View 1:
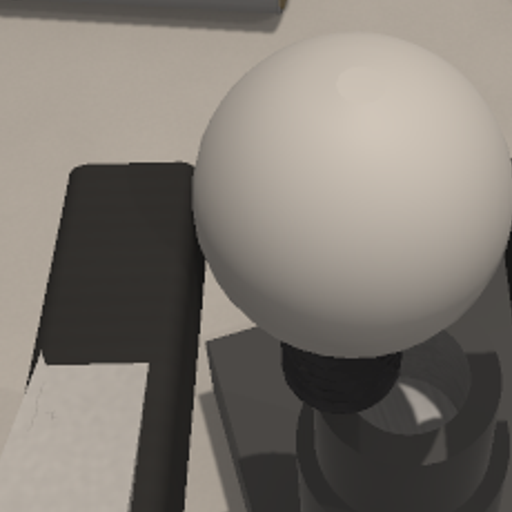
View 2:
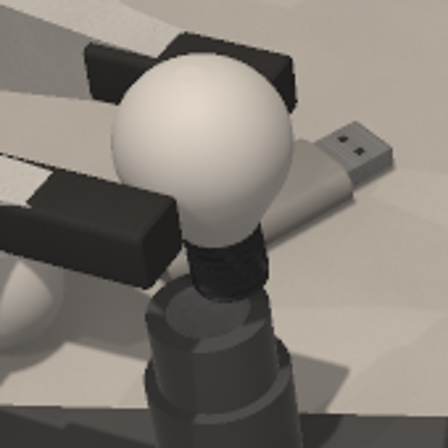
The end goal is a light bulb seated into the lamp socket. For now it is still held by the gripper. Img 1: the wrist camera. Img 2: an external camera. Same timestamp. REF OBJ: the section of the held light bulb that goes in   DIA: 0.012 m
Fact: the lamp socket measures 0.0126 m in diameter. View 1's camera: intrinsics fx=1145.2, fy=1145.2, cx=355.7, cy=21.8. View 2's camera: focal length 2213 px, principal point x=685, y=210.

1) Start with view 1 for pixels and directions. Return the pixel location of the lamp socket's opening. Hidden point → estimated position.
x=406, y=373
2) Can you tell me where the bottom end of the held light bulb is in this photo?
x=340, y=360
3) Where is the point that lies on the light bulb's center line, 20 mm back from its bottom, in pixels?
x=349, y=242
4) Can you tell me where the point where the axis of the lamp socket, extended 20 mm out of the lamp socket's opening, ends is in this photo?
x=413, y=255
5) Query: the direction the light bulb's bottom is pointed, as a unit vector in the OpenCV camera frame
[-0.05, 0.71, 0.70]
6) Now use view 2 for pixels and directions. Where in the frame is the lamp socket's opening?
x=207, y=310
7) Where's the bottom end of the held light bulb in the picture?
x=231, y=277
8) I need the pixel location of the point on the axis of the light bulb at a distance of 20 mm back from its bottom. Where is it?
x=211, y=180
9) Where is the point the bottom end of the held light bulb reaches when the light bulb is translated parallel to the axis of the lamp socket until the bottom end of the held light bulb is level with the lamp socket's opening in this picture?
x=232, y=284
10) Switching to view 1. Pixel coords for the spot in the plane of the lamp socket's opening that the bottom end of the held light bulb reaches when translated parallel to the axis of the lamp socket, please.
x=341, y=367
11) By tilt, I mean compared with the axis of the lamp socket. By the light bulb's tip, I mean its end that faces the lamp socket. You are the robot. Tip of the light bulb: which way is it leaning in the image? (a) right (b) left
b
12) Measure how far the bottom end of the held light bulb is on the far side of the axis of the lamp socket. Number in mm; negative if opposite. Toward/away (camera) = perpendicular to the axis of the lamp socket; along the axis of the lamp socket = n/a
0.5
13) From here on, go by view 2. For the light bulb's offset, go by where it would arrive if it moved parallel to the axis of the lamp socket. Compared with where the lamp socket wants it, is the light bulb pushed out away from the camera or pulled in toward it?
Pushed out
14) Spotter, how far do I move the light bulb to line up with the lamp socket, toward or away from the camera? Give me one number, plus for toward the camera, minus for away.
+4.9 mm
